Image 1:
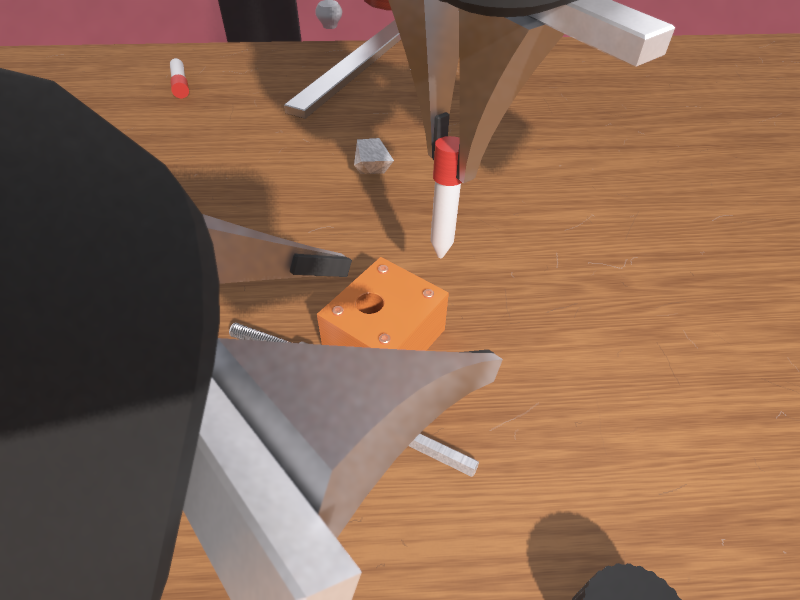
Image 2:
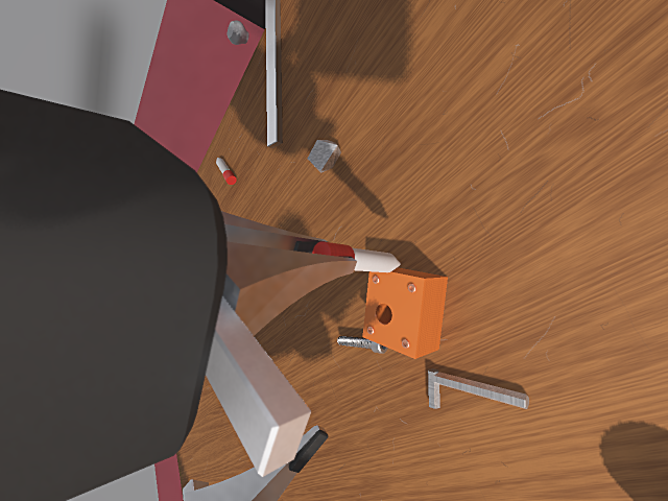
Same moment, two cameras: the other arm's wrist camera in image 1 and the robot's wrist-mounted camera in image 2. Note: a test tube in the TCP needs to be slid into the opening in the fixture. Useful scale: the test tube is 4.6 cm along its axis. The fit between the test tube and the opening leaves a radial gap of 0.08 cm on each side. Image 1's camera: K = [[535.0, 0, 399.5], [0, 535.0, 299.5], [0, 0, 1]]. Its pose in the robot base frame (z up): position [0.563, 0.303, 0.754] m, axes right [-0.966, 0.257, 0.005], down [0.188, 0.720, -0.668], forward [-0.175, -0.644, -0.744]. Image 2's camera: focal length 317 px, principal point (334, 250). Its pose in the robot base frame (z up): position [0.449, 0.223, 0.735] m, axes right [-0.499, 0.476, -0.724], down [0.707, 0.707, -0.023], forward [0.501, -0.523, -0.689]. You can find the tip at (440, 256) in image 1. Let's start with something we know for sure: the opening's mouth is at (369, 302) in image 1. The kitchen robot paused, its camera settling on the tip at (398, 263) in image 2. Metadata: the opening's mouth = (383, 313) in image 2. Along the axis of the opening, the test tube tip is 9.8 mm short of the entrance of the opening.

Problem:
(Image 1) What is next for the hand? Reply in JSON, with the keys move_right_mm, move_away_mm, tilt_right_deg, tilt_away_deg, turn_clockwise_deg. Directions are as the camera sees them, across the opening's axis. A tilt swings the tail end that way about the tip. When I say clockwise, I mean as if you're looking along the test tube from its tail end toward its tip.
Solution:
{"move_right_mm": -26.1, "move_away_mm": -15.2, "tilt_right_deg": -1, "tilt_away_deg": -4, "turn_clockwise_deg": 0}
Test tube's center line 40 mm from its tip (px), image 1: (450, 161)
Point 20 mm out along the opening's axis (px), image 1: (367, 263)
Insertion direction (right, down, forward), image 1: [-0.01, 0.67, 0.74]
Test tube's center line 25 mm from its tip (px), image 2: (360, 260)
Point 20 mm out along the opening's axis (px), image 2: (356, 318)
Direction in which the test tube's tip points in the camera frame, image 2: [0.73, 0.09, 0.68]
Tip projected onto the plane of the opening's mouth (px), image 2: (410, 263)
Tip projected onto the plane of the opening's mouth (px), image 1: (438, 274)
